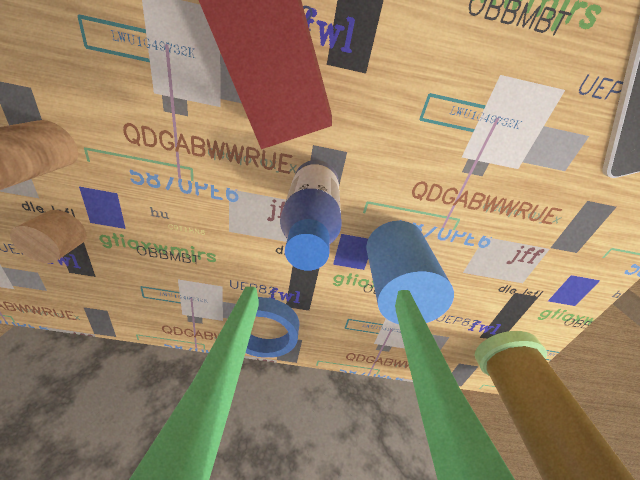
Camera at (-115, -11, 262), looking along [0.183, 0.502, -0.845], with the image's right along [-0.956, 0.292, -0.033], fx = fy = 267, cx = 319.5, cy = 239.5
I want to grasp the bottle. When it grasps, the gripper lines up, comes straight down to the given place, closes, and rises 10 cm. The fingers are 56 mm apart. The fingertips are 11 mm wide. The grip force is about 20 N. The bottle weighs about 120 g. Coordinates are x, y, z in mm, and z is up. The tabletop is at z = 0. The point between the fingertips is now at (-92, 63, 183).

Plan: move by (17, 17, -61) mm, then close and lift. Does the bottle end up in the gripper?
Yes.

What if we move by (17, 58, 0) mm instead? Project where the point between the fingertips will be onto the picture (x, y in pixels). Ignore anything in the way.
(326, 380)

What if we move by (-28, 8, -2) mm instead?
(399, 292)

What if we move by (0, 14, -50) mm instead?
(334, 252)

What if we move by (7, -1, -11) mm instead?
(310, 282)
